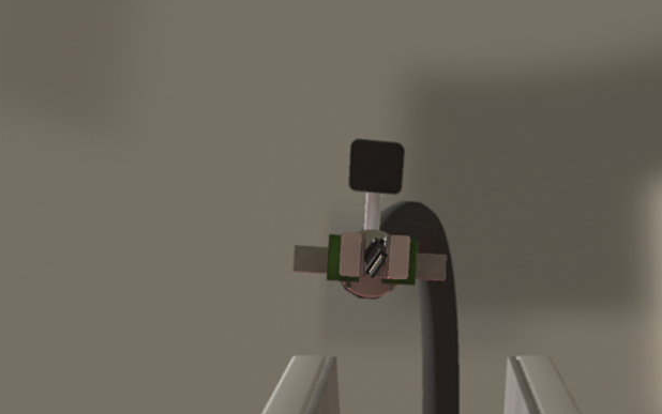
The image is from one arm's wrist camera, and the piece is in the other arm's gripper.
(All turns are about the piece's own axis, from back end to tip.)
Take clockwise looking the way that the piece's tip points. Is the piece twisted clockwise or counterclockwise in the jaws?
counterclockwise
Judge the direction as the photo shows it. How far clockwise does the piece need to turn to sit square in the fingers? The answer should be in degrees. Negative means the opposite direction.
-31
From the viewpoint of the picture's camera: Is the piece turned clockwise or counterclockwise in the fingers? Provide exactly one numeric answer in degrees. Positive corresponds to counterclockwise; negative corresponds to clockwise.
-31
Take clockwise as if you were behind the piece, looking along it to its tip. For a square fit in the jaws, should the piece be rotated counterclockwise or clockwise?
clockwise
